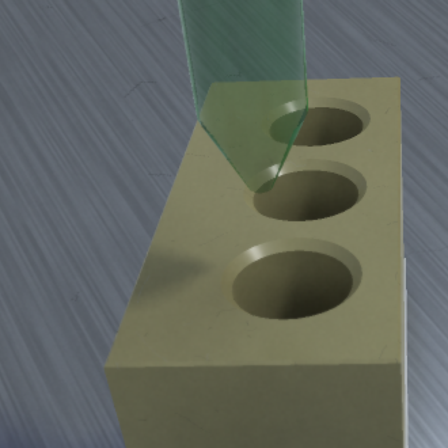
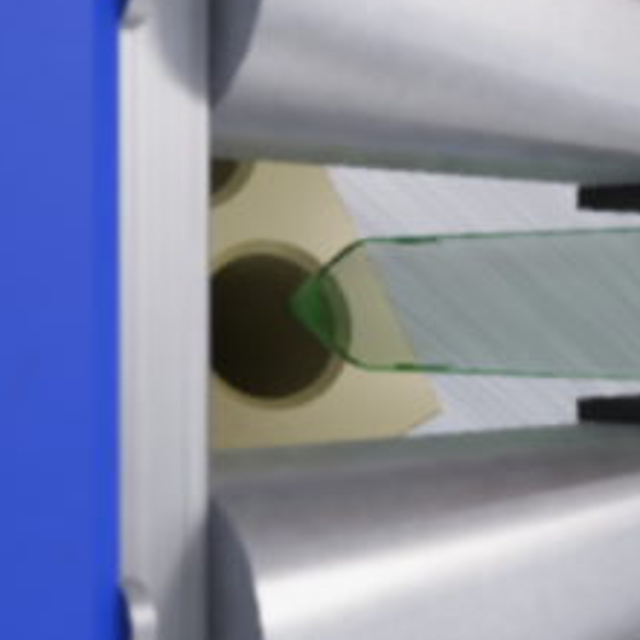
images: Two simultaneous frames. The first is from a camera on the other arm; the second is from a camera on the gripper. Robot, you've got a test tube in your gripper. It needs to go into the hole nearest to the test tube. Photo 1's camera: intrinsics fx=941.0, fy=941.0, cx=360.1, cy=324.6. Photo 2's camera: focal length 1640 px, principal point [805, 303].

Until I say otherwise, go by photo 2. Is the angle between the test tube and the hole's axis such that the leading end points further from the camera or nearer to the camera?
Nearer
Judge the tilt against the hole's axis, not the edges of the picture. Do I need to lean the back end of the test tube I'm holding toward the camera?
Yes.
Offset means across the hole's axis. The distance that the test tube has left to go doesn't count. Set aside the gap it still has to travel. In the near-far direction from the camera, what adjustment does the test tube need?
Move it farther from the camera.
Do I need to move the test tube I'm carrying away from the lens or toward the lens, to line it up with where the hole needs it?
I need to move it away from the lens.
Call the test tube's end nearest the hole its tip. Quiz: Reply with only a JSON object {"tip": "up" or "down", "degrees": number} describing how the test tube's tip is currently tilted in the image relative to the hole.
{"tip": "up", "degrees": 11}
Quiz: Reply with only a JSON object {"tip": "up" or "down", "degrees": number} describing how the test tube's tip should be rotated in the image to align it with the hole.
{"tip": "down", "degrees": 11}
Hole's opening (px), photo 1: [291, 276]
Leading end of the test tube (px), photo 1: [260, 184]
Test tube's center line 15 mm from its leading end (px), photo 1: [251, 102]
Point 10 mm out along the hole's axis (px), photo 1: [285, 223]
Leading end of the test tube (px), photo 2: [304, 303]
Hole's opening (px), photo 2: [272, 324]
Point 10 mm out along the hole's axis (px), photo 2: [308, 311]
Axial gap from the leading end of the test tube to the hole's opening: 16.0 mm
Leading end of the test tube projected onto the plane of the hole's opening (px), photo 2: [246, 324]
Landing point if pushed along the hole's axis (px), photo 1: [271, 271]
